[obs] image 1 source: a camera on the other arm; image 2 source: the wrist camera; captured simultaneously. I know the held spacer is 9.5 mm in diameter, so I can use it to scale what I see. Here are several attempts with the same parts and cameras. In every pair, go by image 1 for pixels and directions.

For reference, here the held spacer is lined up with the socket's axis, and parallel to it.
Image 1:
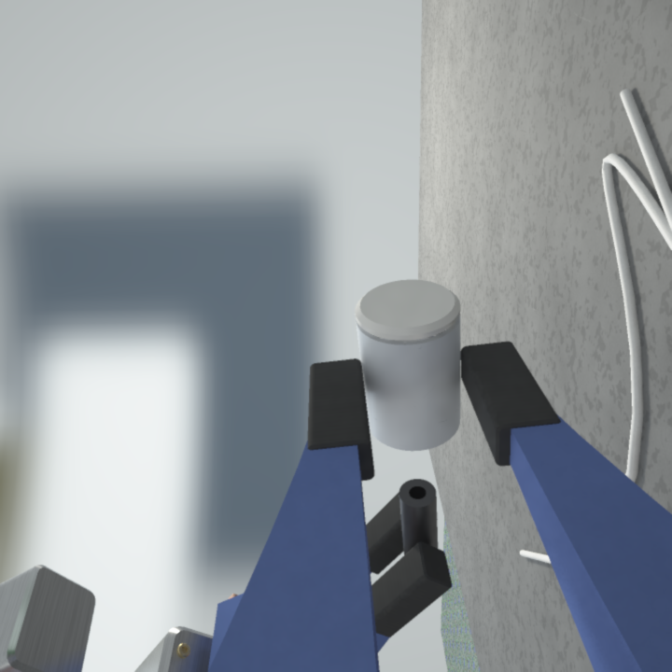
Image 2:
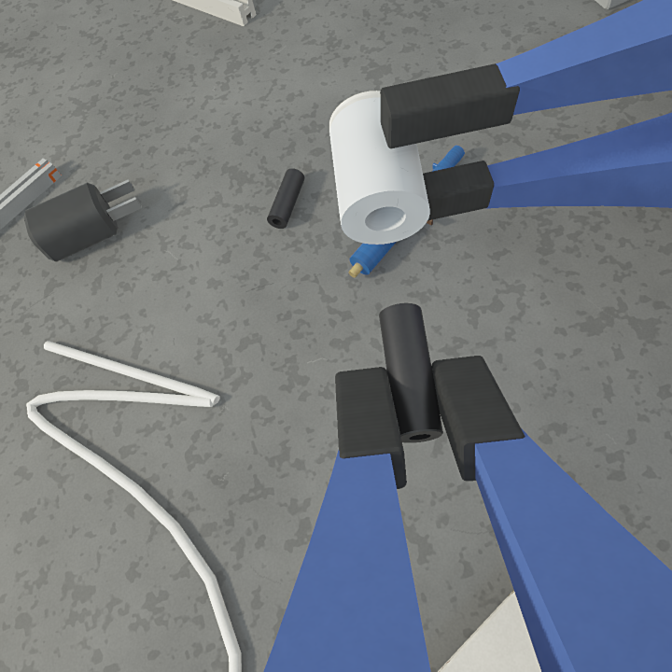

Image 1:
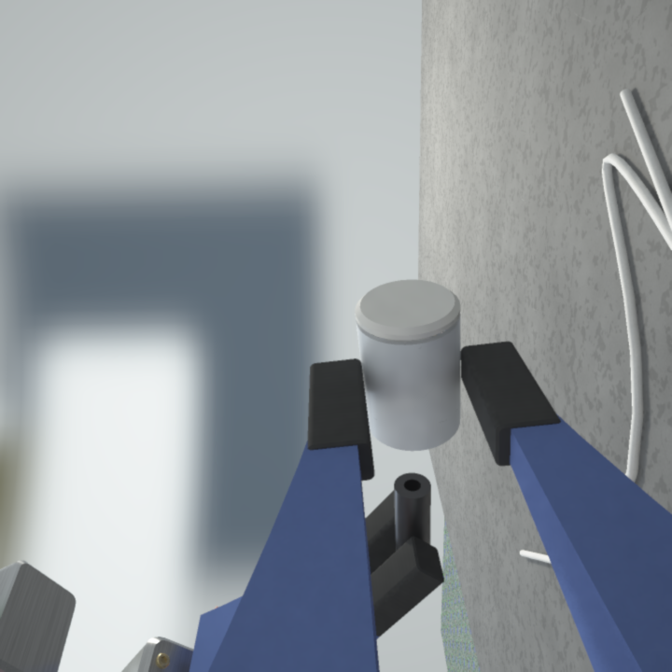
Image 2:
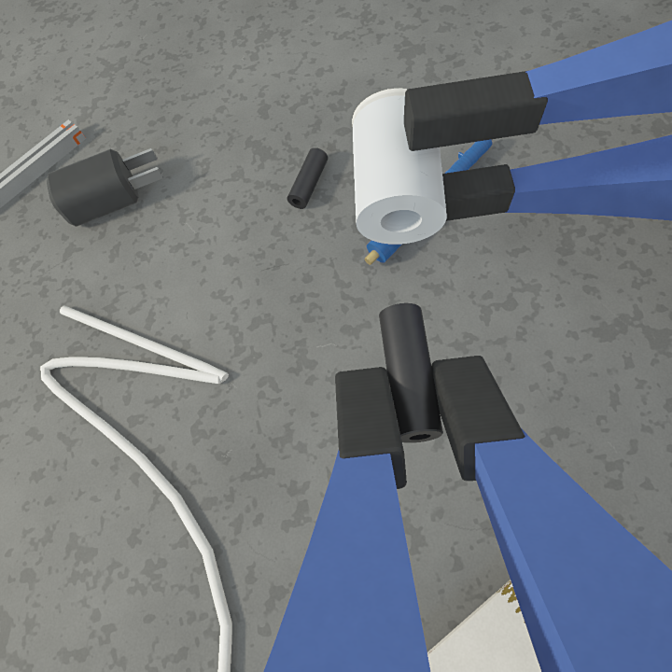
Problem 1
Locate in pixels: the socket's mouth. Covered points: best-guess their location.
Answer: [413, 418]

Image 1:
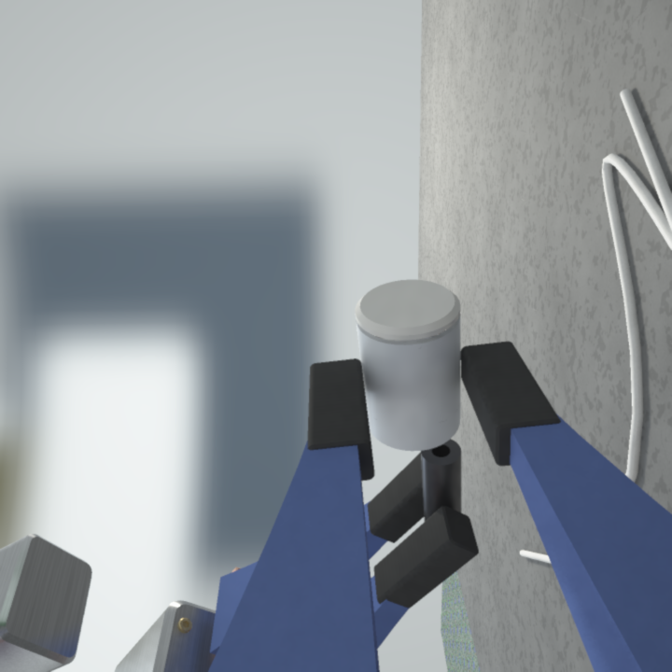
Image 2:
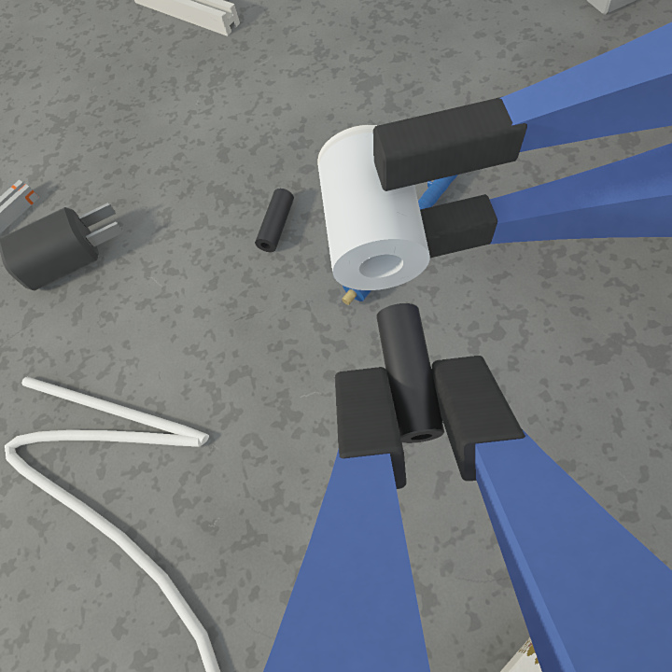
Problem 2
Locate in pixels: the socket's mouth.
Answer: [413, 418]

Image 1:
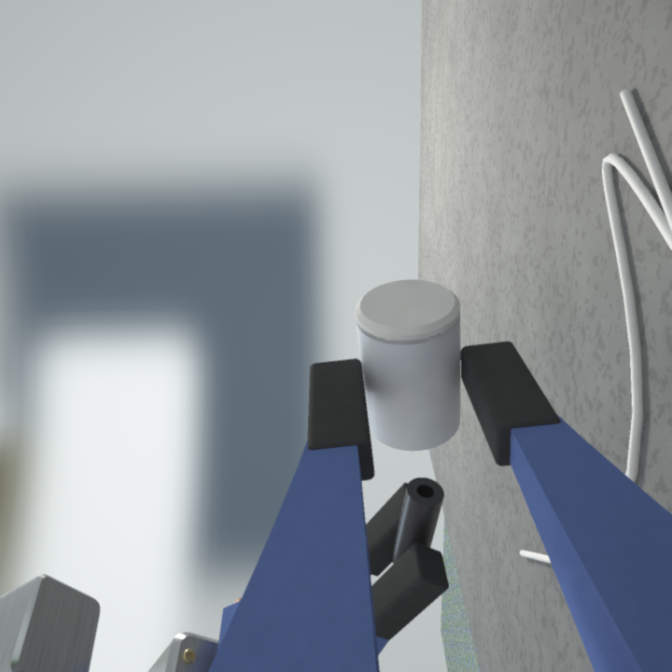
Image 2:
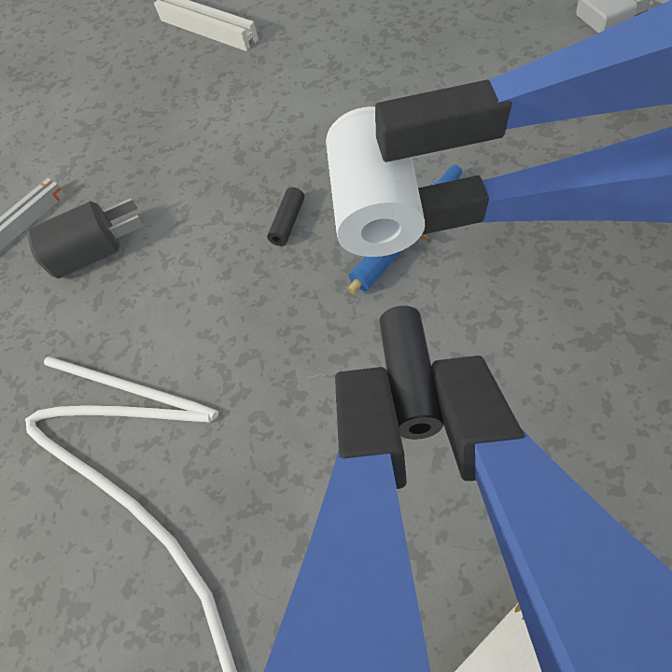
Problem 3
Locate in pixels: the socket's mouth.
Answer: [413, 418]

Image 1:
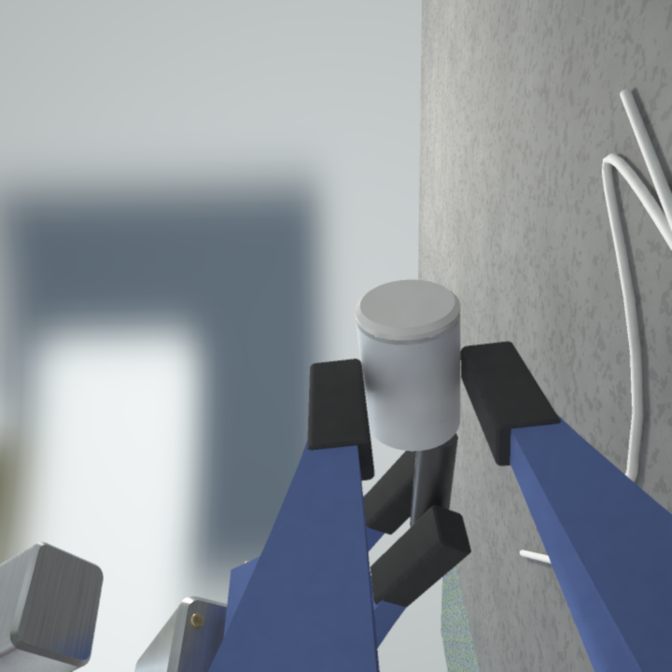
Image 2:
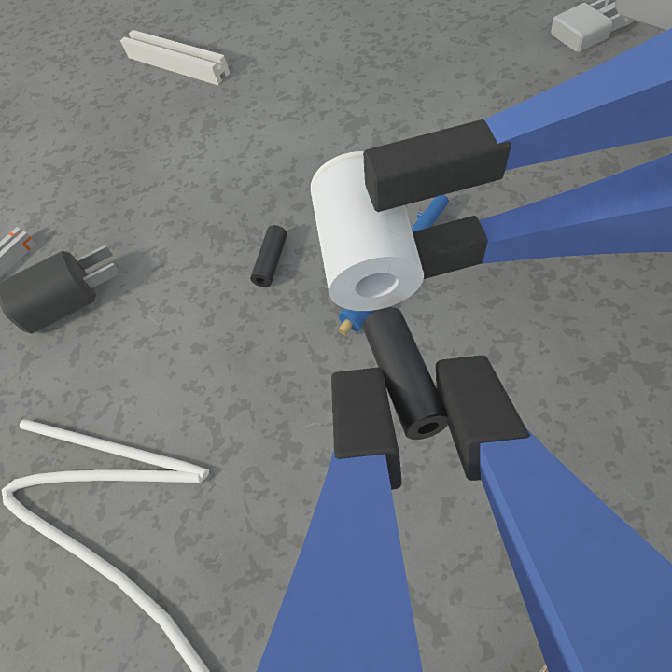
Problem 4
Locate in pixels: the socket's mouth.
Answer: [413, 418]
